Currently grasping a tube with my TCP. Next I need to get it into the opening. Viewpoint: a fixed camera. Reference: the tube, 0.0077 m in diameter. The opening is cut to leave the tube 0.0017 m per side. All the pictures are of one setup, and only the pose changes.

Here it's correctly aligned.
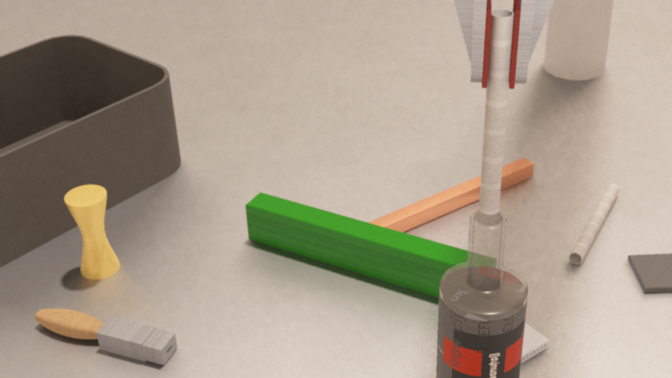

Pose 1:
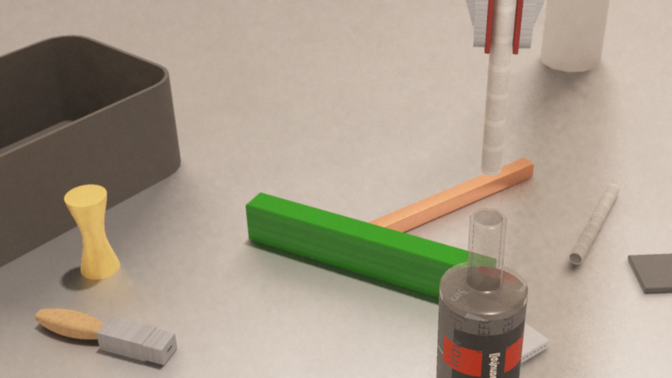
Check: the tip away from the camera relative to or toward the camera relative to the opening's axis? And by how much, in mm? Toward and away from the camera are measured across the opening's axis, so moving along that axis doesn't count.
away, 4.8 mm
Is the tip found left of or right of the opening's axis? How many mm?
left, 0.3 mm
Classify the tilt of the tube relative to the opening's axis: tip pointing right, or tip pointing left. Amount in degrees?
left, 0.6 degrees
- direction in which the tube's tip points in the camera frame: [0.04, 0.77, 0.64]
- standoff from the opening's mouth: 19.1 mm

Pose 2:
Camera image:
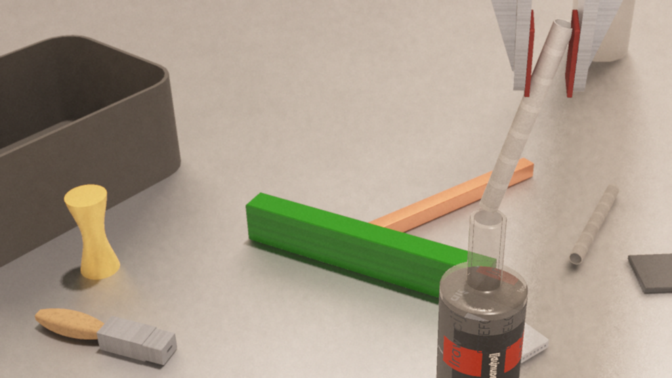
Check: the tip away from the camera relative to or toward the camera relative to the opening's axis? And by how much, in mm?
away, 5.3 mm
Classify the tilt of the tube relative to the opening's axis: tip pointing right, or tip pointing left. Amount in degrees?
left, 15.5 degrees
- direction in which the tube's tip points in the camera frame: [-0.23, 0.80, 0.56]
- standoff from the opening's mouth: 1.9 mm

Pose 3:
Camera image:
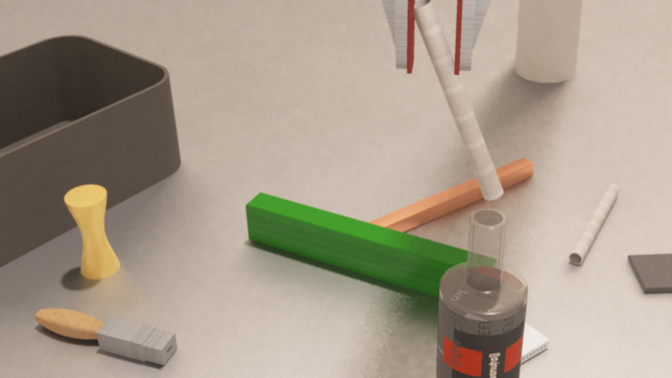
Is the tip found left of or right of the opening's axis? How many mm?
right, 1.5 mm
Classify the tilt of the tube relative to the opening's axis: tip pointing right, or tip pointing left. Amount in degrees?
right, 21.7 degrees
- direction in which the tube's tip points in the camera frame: [0.38, 0.83, 0.40]
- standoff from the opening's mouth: 10.7 mm

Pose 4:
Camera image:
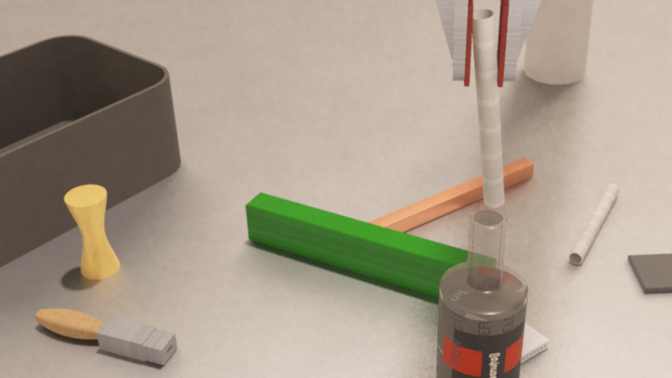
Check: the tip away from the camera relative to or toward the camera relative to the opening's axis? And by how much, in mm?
toward, 3.1 mm
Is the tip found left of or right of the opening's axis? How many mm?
right, 1.8 mm
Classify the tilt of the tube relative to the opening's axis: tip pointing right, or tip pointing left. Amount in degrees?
right, 5.7 degrees
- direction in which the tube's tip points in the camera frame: [0.15, 0.77, 0.62]
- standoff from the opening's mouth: 9.8 mm

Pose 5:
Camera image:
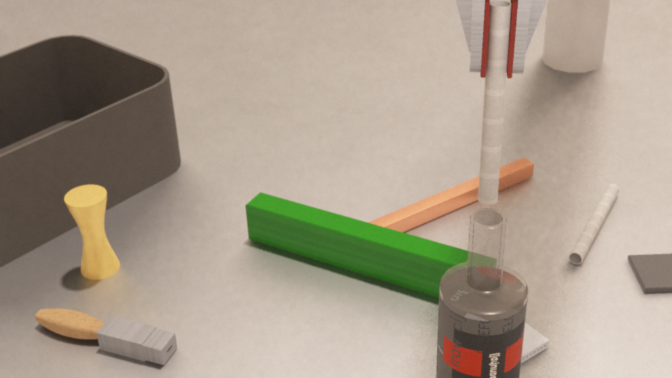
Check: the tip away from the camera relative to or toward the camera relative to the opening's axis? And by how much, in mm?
away, 10.1 mm
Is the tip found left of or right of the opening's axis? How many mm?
left, 0.8 mm
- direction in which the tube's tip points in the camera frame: [0.02, 0.88, 0.48]
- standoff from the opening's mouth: 1.8 mm

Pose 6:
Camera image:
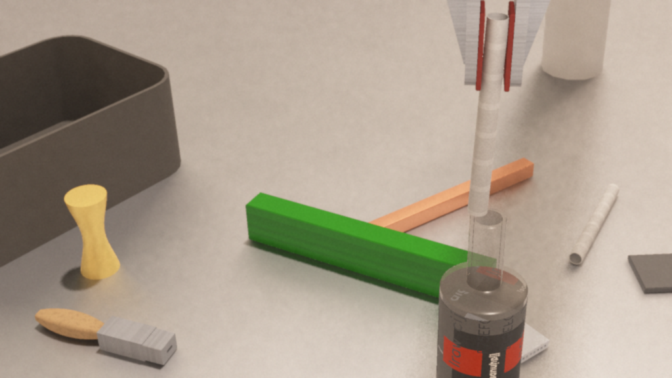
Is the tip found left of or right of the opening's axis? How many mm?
left, 4.4 mm
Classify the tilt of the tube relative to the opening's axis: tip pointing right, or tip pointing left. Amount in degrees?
left, 2.2 degrees
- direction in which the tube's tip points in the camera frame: [-0.01, 0.84, 0.54]
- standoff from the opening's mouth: 2.9 mm

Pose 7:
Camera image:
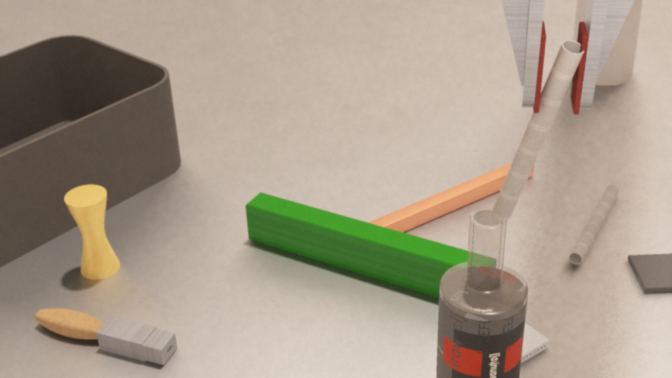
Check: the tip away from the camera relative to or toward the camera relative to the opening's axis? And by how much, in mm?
away, 1.5 mm
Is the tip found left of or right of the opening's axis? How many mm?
right, 4.9 mm
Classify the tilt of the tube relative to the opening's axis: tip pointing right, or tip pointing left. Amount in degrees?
left, 13.7 degrees
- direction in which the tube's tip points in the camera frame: [-0.17, 0.70, 0.69]
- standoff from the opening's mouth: 1.3 mm
